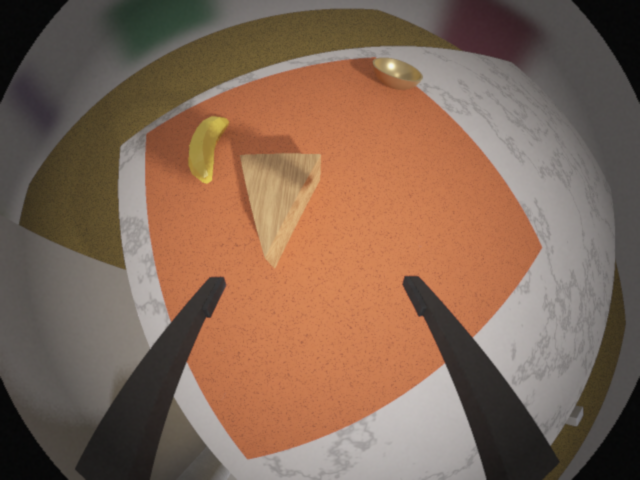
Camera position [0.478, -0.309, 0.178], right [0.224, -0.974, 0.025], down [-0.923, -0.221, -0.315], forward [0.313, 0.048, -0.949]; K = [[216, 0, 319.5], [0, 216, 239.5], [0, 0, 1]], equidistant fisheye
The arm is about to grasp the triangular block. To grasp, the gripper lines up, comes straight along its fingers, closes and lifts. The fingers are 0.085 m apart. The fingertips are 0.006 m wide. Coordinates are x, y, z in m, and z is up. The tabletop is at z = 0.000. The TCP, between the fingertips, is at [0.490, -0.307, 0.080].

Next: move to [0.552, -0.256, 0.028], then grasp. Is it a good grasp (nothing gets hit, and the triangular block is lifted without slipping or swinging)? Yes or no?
Yes

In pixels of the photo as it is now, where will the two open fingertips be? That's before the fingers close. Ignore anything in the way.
[222, 201] and [324, 199]

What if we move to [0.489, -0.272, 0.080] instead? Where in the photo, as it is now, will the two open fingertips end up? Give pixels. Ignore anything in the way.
[172, 262] and [332, 265]

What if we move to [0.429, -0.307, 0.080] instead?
[201, 393] and [375, 402]

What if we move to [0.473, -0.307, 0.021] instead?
[251, 313] and [367, 313]

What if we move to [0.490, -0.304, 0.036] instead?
[247, 288] and [373, 288]

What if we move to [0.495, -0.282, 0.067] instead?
[200, 263] and [350, 265]

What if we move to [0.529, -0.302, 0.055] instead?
[254, 225] and [388, 225]

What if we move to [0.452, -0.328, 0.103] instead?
[230, 383] and [452, 369]

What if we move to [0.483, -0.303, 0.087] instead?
[209, 290] and [398, 291]
